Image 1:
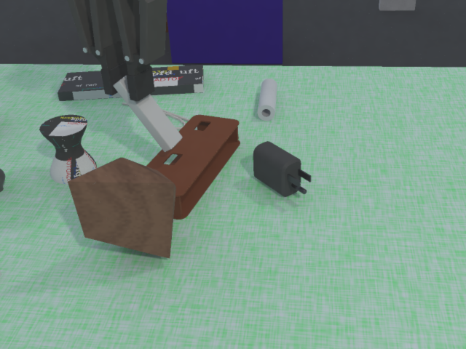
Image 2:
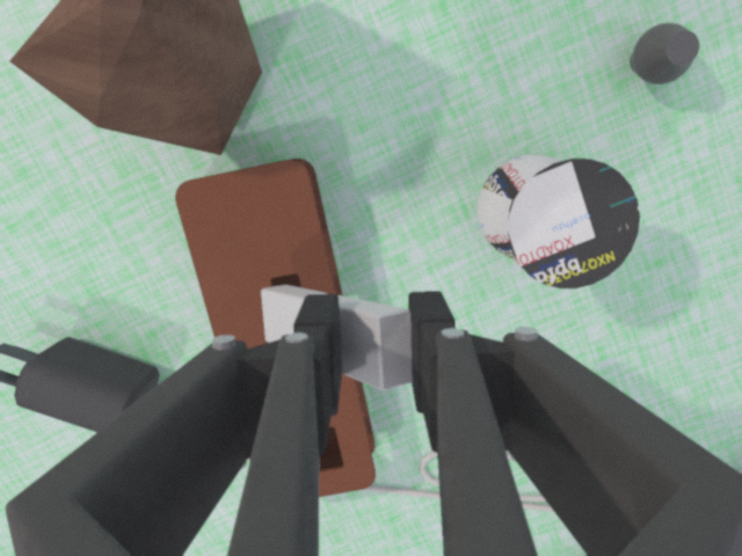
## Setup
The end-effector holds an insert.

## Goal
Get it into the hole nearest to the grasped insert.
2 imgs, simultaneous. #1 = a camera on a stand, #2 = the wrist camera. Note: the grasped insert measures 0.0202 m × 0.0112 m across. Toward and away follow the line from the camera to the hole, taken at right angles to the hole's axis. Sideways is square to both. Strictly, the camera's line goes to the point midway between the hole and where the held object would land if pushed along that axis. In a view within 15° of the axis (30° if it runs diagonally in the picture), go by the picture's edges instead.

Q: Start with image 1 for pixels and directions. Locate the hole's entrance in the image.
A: x=173, y=158

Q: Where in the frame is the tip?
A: x=173, y=145

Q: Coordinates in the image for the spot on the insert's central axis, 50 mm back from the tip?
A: x=140, y=101

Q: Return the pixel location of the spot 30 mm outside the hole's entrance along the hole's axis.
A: x=169, y=130

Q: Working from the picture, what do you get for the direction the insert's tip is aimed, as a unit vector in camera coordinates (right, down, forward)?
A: [0.57, 0.77, 0.27]

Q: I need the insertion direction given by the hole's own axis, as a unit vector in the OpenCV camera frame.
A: [0.05, 0.84, 0.54]

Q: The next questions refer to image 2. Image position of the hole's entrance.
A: x=289, y=300

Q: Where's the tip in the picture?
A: x=276, y=312

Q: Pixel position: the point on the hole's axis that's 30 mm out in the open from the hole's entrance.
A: x=277, y=324

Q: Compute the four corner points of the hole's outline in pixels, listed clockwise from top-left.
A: x=269, y=278, x=298, y=272, x=309, y=321, x=281, y=326

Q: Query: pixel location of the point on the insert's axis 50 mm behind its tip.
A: x=345, y=334

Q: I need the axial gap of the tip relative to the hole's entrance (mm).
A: 16 mm

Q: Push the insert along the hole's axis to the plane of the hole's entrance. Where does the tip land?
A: x=283, y=301

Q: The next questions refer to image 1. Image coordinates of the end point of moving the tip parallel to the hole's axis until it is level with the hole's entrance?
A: x=175, y=159

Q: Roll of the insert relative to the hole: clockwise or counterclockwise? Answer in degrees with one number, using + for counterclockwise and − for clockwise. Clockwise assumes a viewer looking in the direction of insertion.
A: -10

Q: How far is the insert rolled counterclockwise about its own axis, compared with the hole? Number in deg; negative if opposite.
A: -10

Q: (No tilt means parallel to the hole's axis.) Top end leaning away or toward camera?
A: away

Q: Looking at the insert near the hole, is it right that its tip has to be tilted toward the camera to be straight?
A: No

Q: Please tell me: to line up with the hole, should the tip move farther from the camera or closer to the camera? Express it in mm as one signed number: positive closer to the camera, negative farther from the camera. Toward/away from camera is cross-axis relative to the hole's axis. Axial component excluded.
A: -1

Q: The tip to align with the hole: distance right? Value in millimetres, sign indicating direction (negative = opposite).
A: -2

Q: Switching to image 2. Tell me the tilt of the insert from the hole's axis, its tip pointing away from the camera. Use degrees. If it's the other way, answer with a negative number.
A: 25
